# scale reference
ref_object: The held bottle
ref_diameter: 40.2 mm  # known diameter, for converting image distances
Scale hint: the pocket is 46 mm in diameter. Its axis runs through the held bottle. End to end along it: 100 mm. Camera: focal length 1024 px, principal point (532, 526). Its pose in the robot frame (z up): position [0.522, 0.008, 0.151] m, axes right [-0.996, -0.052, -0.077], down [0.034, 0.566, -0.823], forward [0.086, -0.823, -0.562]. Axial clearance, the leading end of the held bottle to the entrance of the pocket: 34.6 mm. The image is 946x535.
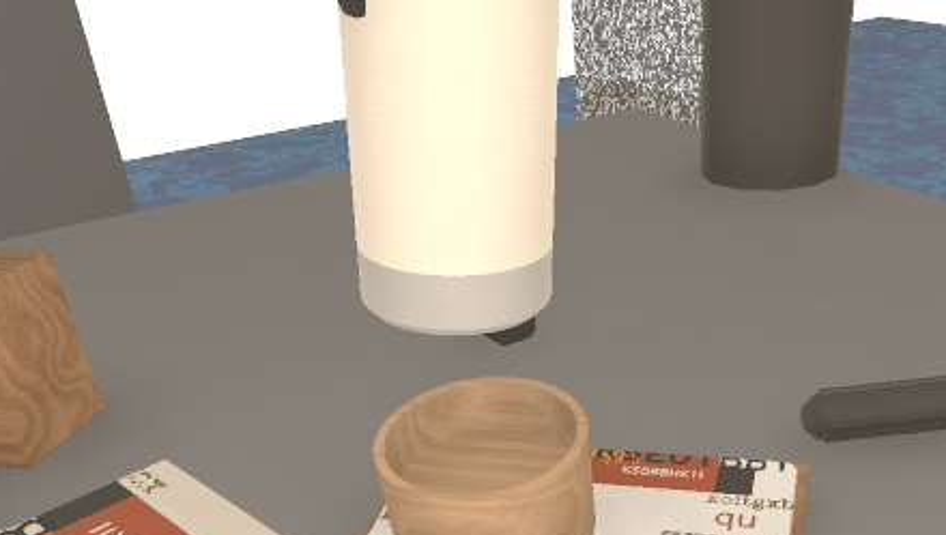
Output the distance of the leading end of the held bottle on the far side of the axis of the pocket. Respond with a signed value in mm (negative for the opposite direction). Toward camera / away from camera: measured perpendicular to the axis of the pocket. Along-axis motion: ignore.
0.5

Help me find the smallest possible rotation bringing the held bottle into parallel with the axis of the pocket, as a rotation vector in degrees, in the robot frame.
[-6, 7, -1]

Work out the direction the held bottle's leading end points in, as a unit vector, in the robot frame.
[0.09, 0.01, -1.00]

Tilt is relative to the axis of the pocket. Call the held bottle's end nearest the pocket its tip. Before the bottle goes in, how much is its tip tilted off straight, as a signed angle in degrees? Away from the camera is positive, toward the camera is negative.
-4.7°

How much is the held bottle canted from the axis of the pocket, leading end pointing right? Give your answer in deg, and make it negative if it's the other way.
-7.6

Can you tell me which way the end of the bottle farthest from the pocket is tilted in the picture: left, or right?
Right

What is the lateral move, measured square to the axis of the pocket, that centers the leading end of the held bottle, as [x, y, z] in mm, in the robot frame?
[-0.4, 0.4, 0.0]

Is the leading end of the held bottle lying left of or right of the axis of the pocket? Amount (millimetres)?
left, 0.3 mm
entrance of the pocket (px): (480, 434)
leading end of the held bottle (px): (456, 301)
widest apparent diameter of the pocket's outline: 195 px
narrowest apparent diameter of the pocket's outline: 110 px
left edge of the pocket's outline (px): (383, 450)
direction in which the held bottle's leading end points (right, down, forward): [-0.02, 0.83, 0.56]
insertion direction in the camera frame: [0.10, 0.76, 0.64]
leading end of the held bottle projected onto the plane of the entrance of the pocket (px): (478, 433)
